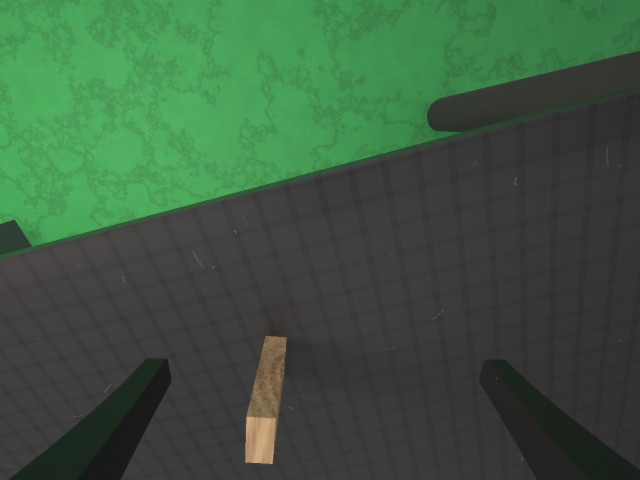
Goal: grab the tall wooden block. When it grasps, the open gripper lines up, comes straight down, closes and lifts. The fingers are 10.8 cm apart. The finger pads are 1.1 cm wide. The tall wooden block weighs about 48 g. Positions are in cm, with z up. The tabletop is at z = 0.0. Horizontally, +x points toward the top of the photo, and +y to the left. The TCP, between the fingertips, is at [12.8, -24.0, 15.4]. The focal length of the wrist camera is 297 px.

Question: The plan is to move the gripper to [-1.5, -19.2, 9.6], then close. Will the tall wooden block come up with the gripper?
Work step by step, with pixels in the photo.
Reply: Open fingertips: [174, 466] and [330, 465]
Their height above the table: 9.6 cm
Way in: clear.
Between the pads: nothing. They close 1.0 cm short of it.
Answer: No.

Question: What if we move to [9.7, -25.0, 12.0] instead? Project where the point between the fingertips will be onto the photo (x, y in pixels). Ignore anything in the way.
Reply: [345, 364]

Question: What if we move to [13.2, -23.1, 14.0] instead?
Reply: [302, 332]

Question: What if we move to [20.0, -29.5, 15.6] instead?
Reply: [543, 153]

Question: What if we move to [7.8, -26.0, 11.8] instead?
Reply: [362, 390]

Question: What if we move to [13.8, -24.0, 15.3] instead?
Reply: [327, 343]

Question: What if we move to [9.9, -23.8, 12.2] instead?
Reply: [319, 365]

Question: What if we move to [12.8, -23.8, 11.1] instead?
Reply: [319, 301]

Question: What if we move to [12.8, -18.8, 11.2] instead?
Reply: [215, 302]
